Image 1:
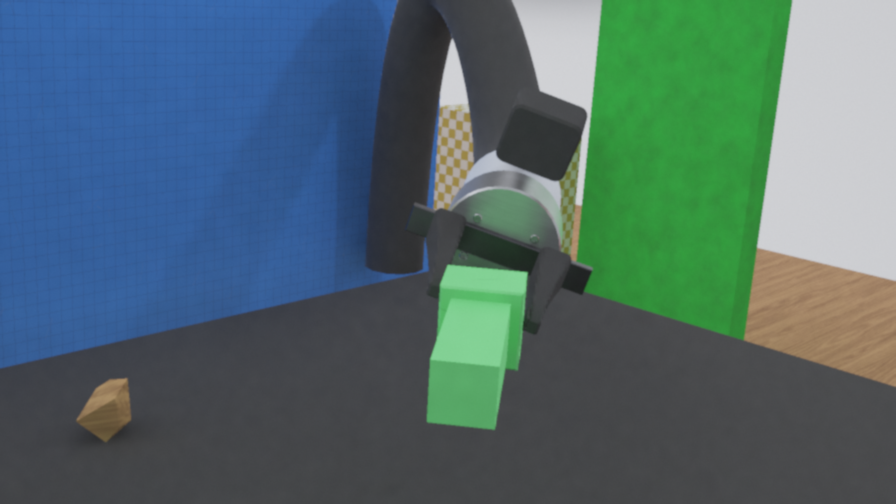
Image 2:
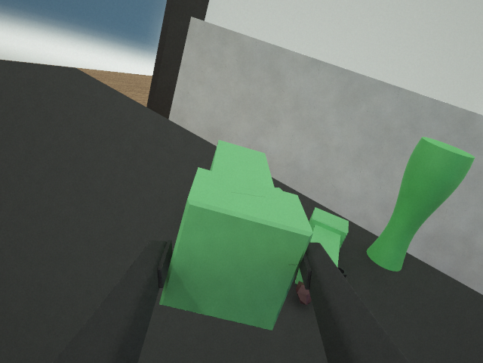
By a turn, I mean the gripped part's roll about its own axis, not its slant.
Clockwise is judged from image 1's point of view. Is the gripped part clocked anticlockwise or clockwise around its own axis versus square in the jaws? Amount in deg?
15.7° anticlockwise
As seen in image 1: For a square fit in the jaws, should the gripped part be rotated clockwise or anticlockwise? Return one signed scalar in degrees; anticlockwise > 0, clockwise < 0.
-15.7
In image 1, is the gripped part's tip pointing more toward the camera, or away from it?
Toward
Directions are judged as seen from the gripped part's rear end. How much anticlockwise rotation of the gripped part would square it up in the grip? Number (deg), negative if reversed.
+15.7
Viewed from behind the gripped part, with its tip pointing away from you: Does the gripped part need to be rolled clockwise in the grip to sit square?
No
